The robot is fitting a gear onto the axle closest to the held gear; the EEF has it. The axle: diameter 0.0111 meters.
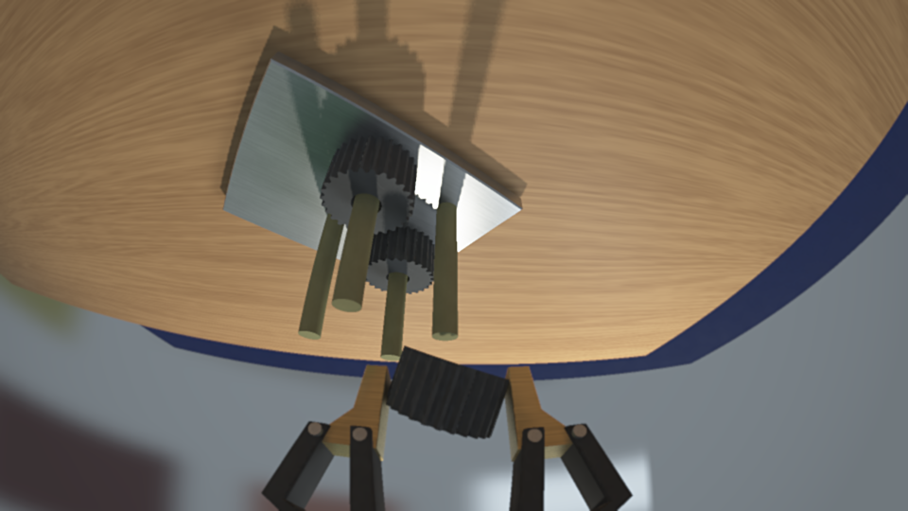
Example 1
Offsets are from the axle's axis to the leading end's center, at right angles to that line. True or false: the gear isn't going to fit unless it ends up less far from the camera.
False
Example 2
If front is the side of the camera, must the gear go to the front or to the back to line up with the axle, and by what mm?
To the back, 10 mm.
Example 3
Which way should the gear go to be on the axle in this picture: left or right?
left
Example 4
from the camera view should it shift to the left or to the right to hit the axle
to the left
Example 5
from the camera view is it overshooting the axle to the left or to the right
to the right
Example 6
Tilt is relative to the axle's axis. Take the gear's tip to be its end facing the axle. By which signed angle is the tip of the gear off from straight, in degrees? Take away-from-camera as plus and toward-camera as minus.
-16°
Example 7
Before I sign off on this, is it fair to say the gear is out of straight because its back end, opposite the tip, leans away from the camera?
Yes
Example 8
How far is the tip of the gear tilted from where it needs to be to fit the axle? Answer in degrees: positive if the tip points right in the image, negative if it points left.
+18°
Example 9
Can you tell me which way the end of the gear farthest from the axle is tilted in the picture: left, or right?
Left
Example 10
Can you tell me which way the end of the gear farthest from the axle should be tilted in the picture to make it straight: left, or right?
Right
